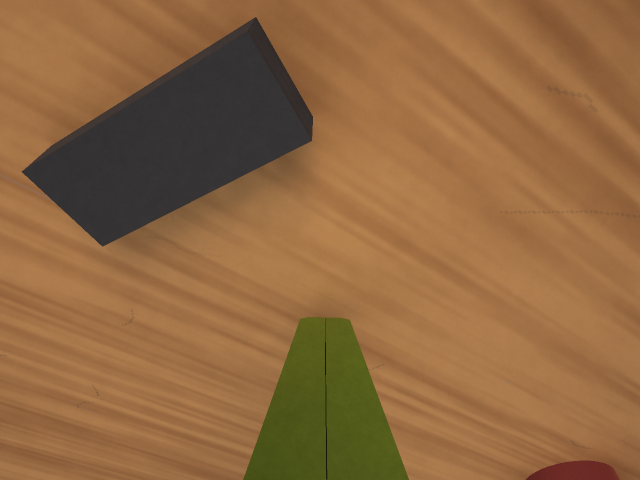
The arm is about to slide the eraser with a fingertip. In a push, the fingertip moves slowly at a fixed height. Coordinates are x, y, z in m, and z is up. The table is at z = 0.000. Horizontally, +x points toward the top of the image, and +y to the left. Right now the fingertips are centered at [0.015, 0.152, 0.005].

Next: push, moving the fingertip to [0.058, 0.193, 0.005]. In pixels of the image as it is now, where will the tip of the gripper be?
[127, 187]

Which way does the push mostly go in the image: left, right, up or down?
left

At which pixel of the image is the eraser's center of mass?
[171, 143]

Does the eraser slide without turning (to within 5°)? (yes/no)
no
